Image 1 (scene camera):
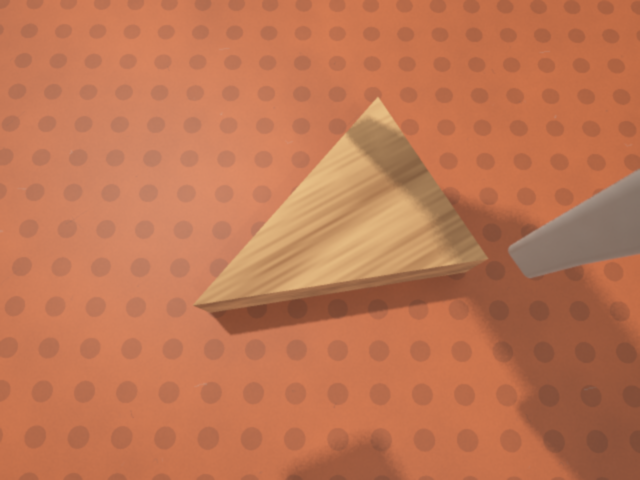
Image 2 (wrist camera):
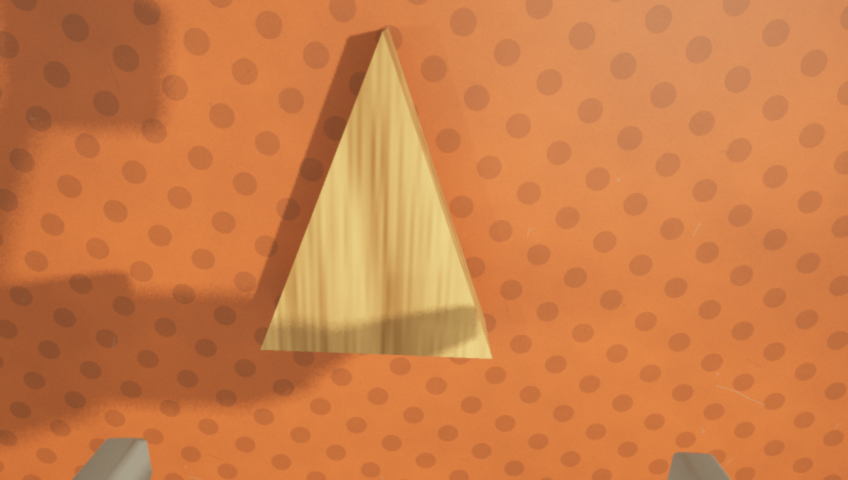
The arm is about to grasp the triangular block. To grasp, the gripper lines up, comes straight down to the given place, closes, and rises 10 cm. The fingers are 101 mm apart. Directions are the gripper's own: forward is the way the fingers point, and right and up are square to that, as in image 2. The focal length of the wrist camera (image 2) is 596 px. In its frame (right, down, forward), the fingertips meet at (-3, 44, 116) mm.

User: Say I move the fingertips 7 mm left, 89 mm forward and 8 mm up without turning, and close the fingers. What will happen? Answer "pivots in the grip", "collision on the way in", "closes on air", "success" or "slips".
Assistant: success
